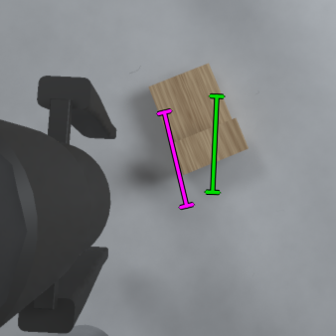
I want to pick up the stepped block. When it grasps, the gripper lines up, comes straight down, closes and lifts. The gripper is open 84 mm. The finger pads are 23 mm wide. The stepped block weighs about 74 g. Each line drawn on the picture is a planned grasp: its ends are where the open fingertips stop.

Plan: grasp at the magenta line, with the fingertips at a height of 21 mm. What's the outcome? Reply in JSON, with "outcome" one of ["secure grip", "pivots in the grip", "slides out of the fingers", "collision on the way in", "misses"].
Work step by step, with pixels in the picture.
Open fingertips: (164, 112) and (186, 205)
Way in: clear.
The fingers overlap it by 19 mm from their tips.
Width at the pads: 28 mm
Once gripped, the pads press on it head-on.
Weight: about 74 g
Center of mass: (200, 127), 32 mm horizontally from the middle of where it's gripped
The pads can hold that.
Answer: {"outcome": "secure grip"}
